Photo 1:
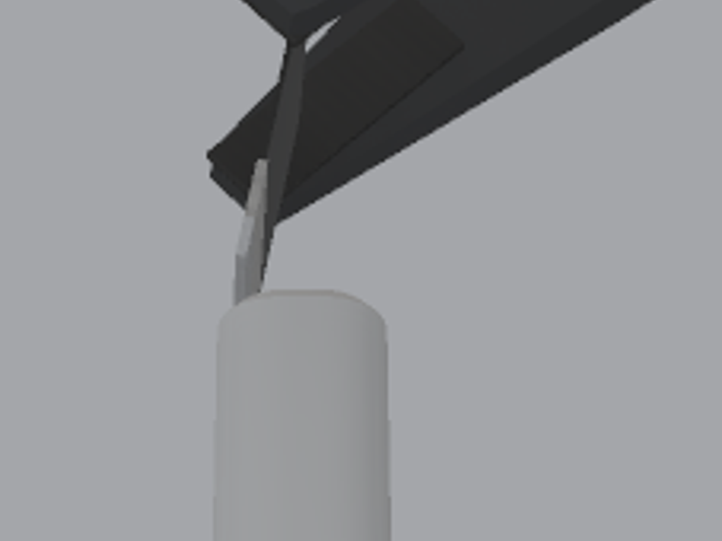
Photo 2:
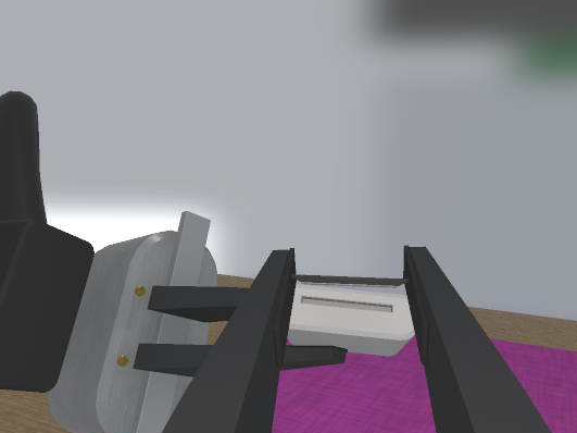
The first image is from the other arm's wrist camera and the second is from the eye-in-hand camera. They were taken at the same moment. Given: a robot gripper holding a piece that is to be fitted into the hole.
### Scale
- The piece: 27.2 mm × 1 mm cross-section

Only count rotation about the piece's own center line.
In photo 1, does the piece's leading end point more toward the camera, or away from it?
Toward
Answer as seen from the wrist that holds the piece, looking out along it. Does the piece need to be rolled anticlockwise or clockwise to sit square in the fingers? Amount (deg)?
3° anticlockwise
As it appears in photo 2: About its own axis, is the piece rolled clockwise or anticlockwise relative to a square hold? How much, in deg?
3° clockwise
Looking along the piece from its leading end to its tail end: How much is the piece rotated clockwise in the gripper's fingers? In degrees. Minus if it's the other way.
-3
